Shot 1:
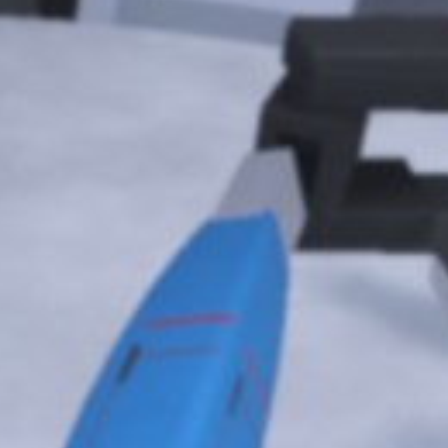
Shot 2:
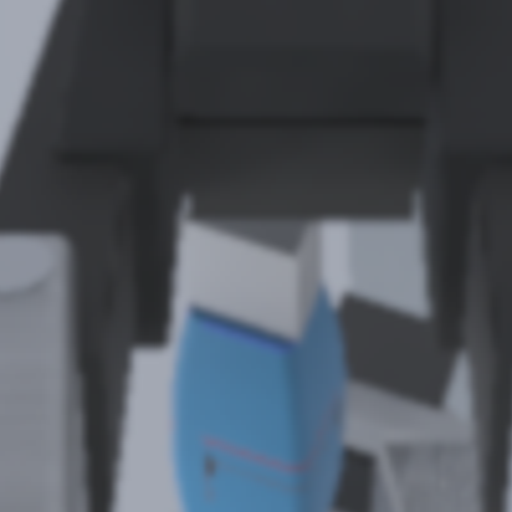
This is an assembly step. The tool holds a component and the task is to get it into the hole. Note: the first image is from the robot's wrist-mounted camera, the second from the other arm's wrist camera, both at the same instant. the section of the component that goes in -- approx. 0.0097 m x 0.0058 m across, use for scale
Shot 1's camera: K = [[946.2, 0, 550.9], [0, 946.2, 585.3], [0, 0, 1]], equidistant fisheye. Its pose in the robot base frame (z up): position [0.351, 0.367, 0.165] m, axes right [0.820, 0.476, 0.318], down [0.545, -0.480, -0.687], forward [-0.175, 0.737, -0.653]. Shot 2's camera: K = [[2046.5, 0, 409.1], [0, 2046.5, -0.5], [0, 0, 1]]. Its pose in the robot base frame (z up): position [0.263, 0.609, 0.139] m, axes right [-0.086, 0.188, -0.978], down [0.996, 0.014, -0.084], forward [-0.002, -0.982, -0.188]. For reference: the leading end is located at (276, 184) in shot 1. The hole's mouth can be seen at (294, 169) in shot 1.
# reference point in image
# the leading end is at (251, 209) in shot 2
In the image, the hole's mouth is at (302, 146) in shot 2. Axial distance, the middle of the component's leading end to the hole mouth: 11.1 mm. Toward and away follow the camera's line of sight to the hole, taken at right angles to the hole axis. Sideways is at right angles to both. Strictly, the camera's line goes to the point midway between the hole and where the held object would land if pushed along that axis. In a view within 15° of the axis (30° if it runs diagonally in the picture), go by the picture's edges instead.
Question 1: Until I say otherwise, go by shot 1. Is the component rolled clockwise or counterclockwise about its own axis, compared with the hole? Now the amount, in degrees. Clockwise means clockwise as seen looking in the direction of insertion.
Counterclockwise, 20°
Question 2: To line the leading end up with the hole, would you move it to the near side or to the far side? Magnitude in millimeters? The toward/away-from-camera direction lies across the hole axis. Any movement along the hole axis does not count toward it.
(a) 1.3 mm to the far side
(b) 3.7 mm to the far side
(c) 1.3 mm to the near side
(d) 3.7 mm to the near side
b
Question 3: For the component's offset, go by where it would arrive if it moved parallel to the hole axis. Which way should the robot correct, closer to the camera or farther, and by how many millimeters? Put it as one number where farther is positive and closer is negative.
+3.7 mm
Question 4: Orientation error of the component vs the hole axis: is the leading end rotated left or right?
Left
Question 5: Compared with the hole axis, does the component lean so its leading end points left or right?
Left
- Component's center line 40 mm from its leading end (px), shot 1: (186, 404)
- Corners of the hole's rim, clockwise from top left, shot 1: (278, 131), (323, 141), (311, 205), (267, 195)
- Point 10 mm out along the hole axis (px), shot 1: (274, 205)
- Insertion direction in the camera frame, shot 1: [0.04, -0.79, 0.61]
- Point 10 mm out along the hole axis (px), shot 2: (301, 204)
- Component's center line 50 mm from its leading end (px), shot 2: (260, 445)
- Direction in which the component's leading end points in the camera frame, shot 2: [0.05, -0.55, -0.84]
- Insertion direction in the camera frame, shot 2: [0.05, -0.50, -0.86]
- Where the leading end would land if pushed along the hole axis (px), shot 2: (249, 146)
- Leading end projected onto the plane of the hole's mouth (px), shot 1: (299, 144)
